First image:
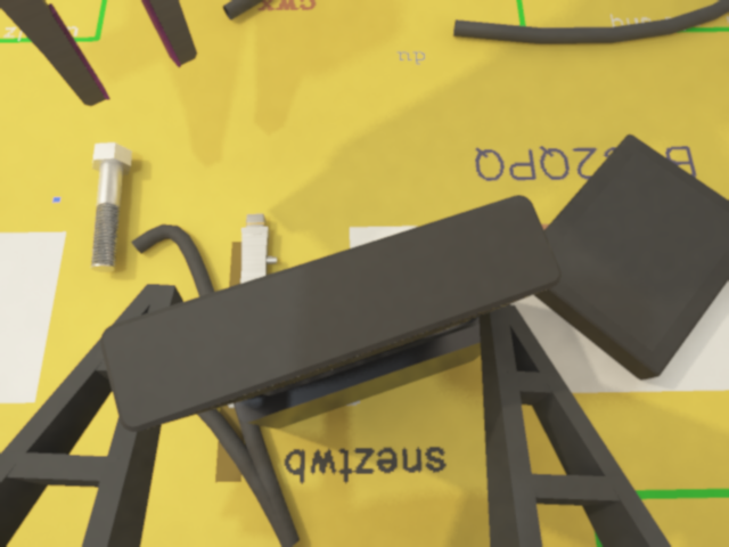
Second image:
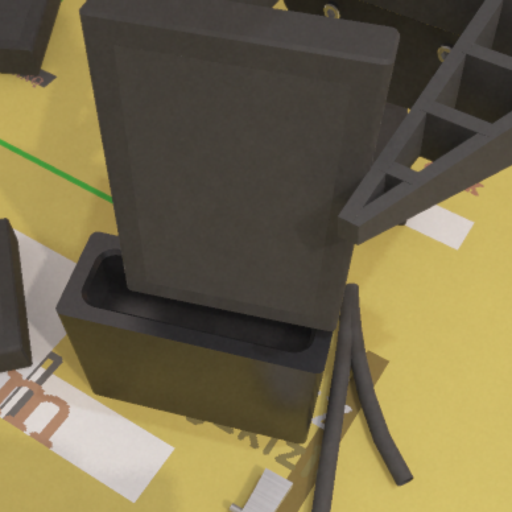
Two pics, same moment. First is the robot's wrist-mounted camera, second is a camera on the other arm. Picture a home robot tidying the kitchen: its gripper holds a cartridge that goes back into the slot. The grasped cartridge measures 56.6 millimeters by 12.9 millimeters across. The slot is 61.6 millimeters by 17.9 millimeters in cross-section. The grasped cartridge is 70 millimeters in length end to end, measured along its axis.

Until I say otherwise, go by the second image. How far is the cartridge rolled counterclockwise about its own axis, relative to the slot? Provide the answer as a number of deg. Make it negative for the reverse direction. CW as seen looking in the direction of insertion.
+1

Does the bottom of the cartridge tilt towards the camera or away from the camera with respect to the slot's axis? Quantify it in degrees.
towards, 8°

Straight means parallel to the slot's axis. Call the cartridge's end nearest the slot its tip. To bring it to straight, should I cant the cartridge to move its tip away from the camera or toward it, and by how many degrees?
Tip away from the camera, 8°

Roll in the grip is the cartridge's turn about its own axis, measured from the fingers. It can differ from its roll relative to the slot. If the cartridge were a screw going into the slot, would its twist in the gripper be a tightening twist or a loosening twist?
It would be a loosening twist of 22 degrees.

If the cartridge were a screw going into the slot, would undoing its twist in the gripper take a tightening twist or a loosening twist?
It would take a tightening twist of 22 degrees.
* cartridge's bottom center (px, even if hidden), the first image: [334, 341]
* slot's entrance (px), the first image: [363, 322]
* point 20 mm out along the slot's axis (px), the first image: [363, 301]
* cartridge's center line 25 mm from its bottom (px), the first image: [335, 333]
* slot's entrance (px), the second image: [201, 298]
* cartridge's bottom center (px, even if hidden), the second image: [234, 294]
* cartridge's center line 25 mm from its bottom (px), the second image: [236, 220]
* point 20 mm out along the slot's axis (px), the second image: [197, 250]
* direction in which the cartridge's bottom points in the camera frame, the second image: [-0.05, 0.57, 0.82]
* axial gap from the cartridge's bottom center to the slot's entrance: 1 mm
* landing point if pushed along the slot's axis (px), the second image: [234, 298]
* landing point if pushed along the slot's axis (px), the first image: [335, 342]

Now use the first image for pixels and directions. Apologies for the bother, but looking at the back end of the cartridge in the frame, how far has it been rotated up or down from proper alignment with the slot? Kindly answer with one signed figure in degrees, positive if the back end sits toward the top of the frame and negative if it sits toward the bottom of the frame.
-7°
